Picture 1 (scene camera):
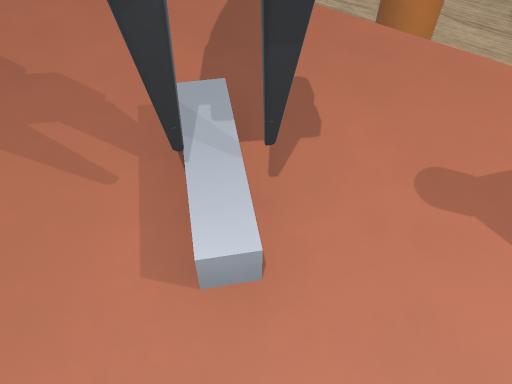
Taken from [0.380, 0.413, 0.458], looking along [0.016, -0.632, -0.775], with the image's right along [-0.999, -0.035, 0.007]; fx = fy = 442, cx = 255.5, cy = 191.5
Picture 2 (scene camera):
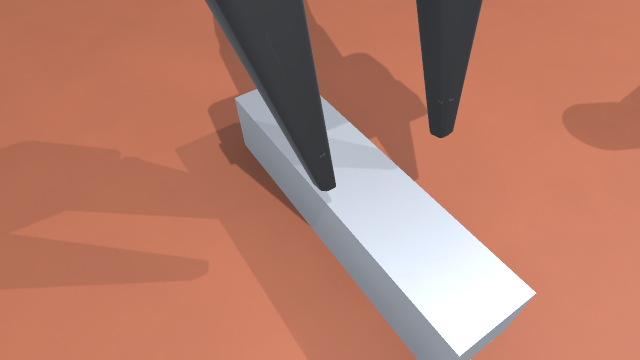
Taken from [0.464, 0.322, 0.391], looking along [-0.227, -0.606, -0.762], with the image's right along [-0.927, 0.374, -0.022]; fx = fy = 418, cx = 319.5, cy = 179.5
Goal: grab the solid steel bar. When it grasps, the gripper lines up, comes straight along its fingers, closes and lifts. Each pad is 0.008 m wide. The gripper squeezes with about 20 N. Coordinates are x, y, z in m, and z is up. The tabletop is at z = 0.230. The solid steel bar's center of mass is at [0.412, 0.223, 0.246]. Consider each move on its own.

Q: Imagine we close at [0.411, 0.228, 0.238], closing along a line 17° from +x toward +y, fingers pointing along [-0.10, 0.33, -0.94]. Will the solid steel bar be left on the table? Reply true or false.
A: false

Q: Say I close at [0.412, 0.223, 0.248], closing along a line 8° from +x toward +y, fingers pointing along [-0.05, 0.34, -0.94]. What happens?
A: It's held firmly, and lifts cleanly.

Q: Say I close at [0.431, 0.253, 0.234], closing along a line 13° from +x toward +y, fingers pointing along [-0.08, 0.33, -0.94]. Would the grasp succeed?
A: No.

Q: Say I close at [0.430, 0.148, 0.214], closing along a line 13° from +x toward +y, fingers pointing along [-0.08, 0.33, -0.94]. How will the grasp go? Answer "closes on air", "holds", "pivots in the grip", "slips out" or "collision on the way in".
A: collision on the way in

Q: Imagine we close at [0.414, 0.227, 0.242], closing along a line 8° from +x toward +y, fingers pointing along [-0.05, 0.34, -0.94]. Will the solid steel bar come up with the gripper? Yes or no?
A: Yes
